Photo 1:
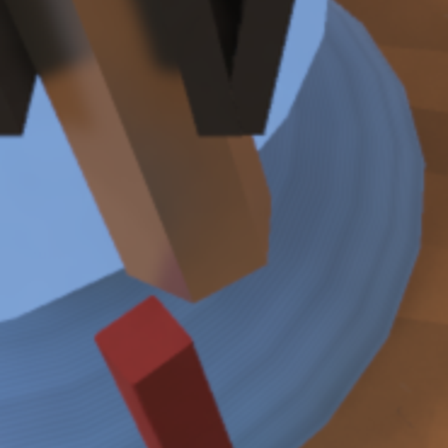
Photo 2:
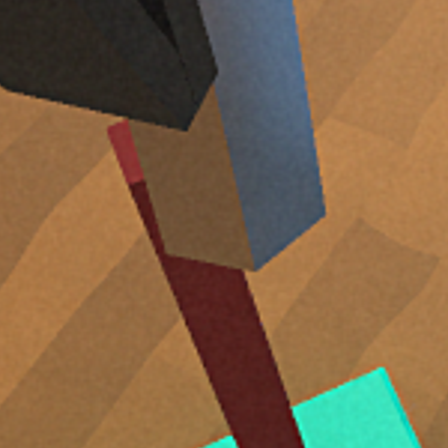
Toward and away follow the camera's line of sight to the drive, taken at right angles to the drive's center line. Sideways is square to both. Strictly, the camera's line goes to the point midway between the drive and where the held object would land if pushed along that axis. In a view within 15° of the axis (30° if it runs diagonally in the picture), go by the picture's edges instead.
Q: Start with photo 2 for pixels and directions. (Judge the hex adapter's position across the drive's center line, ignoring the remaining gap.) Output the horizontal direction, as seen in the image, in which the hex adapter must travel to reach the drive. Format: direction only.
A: left
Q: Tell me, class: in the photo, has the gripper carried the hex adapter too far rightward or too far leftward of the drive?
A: It has carried it too far rightward.
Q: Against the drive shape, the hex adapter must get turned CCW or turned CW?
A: CW
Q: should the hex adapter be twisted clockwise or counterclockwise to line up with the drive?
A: clockwise
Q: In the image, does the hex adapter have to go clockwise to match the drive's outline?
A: Yes.
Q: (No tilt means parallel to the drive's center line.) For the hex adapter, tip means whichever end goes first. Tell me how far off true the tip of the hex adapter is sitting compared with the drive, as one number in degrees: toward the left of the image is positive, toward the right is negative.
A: 3°
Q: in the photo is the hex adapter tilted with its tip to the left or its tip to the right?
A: left
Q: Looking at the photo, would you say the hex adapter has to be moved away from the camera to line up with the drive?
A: Yes
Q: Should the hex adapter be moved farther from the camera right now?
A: Yes
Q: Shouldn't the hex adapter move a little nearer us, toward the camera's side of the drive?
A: No
